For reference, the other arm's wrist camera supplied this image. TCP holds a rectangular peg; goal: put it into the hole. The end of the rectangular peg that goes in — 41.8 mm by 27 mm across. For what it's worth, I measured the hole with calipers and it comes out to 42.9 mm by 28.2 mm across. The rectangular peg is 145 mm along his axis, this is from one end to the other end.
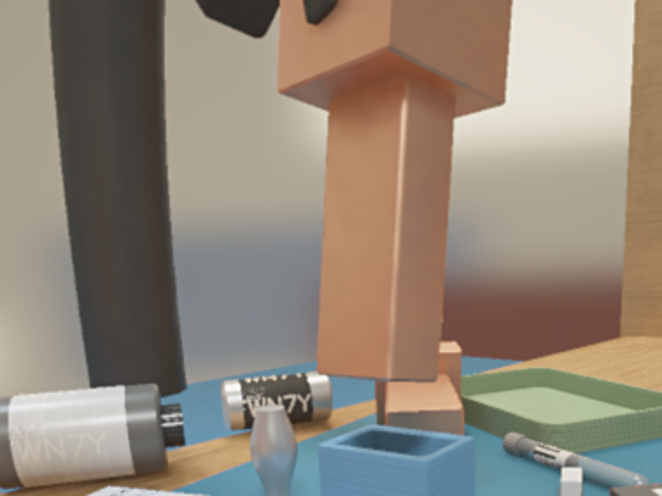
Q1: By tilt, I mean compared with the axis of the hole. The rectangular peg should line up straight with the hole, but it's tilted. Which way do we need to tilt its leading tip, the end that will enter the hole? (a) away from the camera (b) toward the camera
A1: a
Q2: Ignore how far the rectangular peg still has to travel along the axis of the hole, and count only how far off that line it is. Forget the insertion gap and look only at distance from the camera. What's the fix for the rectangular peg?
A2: Move it away from the camera.
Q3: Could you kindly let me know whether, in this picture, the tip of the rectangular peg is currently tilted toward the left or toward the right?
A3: The tip is tilted toward the left.
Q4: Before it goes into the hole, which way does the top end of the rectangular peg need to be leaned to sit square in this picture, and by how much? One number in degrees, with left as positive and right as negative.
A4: 6°
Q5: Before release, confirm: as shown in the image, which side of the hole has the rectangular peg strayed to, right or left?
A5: Left
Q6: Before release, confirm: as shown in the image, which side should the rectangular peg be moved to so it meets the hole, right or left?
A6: Right
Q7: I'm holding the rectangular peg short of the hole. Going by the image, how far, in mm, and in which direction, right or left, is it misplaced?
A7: 6.7 mm, left
